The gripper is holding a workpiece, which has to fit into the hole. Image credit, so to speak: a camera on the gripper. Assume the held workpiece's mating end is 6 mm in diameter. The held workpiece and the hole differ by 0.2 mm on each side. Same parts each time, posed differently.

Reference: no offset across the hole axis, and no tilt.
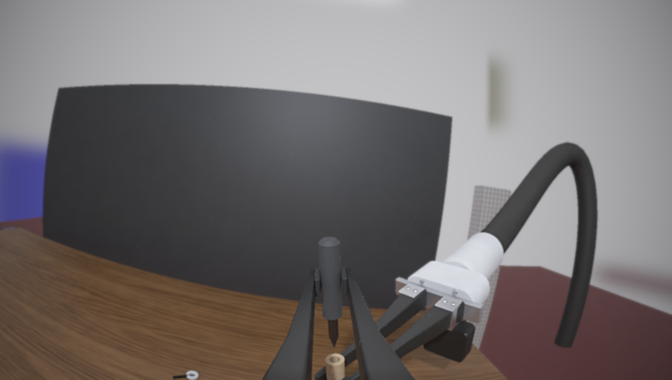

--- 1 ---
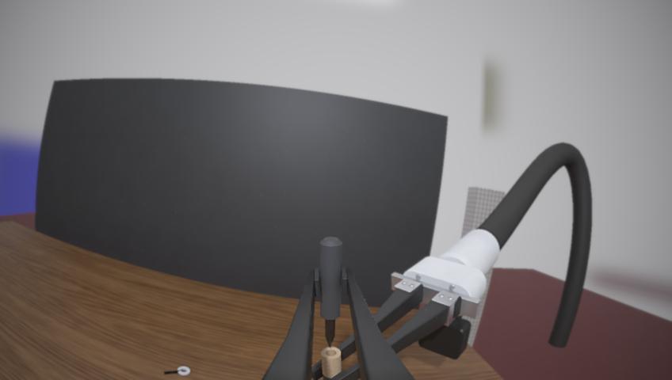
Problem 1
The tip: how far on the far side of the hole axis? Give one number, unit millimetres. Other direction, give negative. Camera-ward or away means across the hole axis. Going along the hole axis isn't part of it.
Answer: 1.5
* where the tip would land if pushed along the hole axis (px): (330, 351)
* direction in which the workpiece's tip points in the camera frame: [-0.02, 0.99, 0.15]
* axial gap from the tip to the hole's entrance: 3.5 mm

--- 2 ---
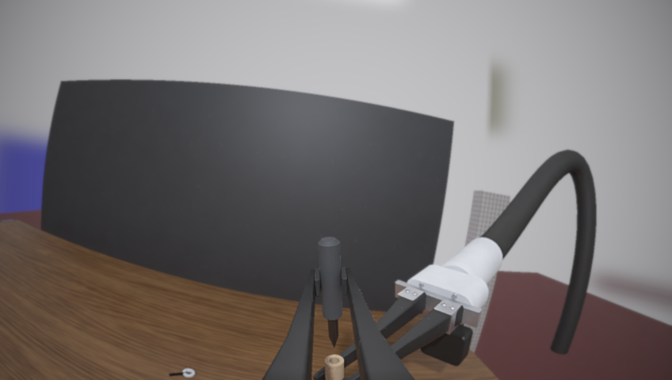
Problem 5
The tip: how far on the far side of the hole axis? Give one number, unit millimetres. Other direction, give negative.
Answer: 0.1
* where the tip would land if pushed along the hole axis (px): (334, 360)
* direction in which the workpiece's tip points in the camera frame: [0.04, 0.99, 0.15]
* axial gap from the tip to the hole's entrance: 11.1 mm

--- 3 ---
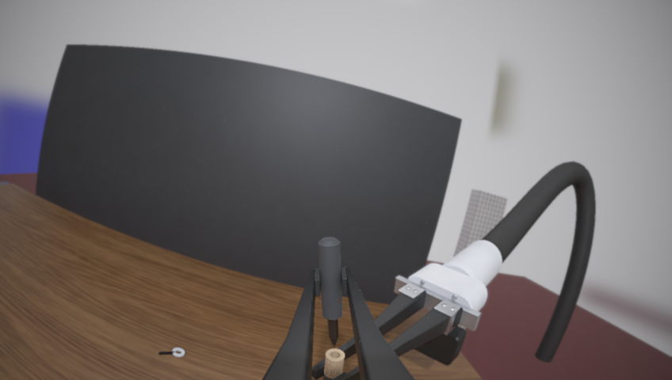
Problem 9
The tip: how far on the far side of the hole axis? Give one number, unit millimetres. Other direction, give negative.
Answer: -0.4
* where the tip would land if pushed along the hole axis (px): (333, 355)
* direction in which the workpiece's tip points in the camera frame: [0.04, 0.99, 0.15]
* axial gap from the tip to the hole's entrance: 6.9 mm

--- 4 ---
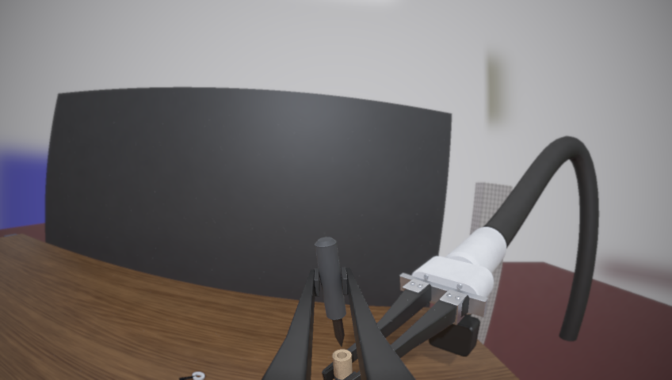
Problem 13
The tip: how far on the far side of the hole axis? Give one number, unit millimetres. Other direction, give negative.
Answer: -1.7
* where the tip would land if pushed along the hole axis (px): (342, 356)
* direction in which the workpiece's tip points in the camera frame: [0.13, 0.98, 0.15]
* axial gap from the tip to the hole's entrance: 8.6 mm
